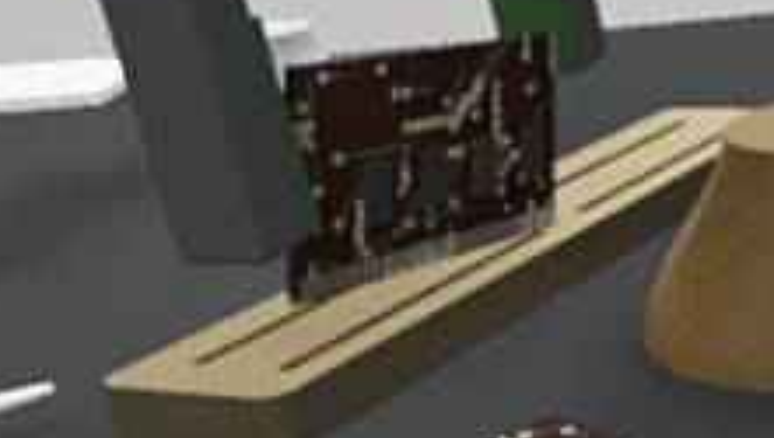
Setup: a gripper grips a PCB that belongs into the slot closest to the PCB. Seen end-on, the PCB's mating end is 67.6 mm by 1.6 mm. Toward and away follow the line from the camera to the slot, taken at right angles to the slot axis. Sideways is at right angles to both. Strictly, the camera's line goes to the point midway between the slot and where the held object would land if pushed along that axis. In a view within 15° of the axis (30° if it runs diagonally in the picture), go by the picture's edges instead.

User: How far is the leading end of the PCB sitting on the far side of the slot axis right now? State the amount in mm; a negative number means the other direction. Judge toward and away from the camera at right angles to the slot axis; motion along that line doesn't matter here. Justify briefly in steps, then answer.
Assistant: Bottom at (436, 261), slot at (426, 293)
Gap along the axis ≈ 6.3 mm
Pushed straight in, it lands at (441, 296)
Its miss has a component of 5.6 px to the near side
Scale that way ≈ 1.78 px/mm
Offset = 5.6 / 1.78 = 3.1 mm
=> -3.1
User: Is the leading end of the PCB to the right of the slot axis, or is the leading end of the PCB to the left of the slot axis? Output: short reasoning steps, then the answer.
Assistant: Bottom at (436, 261), slot at (426, 293)
Gap along the axis ≈ 6.3 mm
Pushed straight in, it lands at (441, 296)
Its miss has a component of 13.9 px right
Scale that way ≈ 6.28 px/mm
Offset = 13.9 / 6.28 = 2.2 mm
=> right
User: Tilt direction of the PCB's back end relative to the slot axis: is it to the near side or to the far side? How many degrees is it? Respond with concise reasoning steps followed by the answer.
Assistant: If it were straight, the PCB would be seen about 73° from end-on
It's seen about 78° from end-on
Its back end leans 78 - 73 = 5° to the far side, so its bottom points to the near side
=> far side, 5°
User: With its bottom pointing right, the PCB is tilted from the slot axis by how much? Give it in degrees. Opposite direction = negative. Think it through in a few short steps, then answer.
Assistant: Bottom at (436, 261)
30 mm back along its center line: (435, 88)
If it were straight, that would be at (413, 92)
The difference has a component of 22.1 px right
At about 6.41 px/mm, that's 22.1 / 6.41 = 3.4 mm
Its back end leans asin(3.4 / 30) = 7° that way, so its bottom points left
=> -7
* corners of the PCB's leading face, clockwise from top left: (293, 304), (544, 226), (551, 227), (302, 305)
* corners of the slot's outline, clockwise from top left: (274, 369), (536, 230), (549, 231), (289, 371)
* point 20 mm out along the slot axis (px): (411, 182)
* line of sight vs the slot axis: 72°
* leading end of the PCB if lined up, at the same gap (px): (421, 258)
